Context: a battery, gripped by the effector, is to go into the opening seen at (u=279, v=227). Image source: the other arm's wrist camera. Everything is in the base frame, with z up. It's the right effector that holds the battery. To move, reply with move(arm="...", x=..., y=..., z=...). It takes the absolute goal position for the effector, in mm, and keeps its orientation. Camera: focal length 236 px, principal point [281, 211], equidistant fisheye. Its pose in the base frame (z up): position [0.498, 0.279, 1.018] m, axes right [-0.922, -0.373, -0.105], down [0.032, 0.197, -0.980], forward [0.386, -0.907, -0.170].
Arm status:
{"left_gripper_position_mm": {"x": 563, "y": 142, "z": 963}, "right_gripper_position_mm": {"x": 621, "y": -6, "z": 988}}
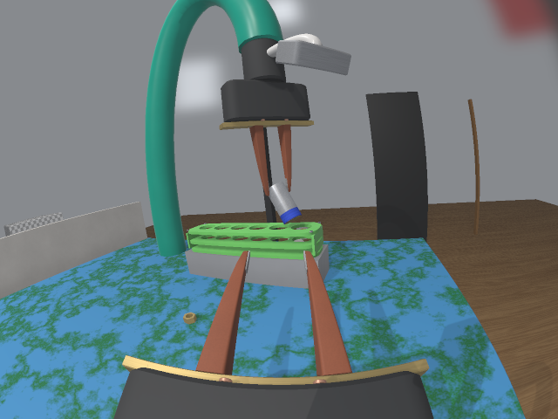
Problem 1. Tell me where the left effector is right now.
{"x": 563, "y": 142, "z": 963}

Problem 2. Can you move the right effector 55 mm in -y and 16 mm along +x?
move(arm="right", x=637, y=-61, z=988)
